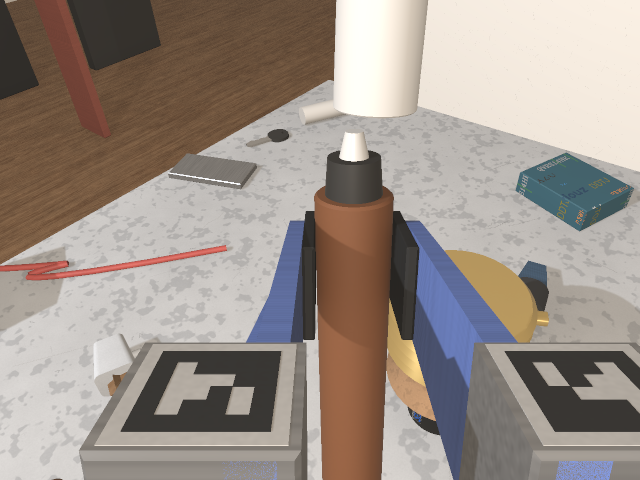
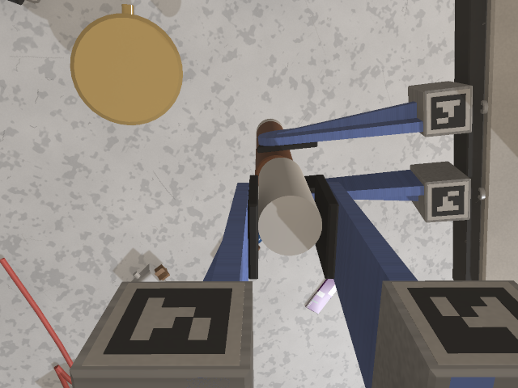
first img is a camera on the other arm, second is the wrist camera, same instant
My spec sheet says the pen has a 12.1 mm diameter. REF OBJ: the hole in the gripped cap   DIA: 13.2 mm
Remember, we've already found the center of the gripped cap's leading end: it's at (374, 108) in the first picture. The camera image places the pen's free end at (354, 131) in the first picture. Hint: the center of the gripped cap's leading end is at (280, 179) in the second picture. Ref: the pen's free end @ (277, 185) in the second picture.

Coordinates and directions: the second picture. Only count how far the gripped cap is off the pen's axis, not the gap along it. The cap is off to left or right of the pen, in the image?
Right

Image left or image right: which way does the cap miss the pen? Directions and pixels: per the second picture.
Image right

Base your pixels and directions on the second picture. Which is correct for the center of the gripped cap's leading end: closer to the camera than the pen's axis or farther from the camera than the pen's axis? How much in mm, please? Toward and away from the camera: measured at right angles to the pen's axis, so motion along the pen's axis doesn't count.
3.7 mm closer

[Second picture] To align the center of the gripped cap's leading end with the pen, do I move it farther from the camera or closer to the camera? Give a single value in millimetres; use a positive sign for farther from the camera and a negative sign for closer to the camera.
3.7

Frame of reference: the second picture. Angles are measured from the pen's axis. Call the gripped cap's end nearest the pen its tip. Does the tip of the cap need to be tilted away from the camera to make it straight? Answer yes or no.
no

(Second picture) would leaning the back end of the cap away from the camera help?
yes

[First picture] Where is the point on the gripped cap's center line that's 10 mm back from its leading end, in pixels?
(378, 53)

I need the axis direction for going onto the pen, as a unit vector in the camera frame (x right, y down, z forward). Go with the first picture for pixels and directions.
[0.02, 0.90, 0.44]

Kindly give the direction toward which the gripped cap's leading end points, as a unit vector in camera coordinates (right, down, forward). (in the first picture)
[-0.02, 0.89, 0.45]

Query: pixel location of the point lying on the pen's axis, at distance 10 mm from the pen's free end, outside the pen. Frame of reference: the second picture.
(278, 194)

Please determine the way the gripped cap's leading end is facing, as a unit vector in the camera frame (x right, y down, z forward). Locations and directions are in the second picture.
[0.00, -0.28, 0.96]

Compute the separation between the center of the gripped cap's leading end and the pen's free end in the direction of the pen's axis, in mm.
4.6

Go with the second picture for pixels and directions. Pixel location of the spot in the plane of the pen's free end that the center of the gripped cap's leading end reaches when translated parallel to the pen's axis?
(280, 175)

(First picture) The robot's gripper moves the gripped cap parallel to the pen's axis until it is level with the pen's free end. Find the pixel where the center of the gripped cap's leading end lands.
(374, 132)
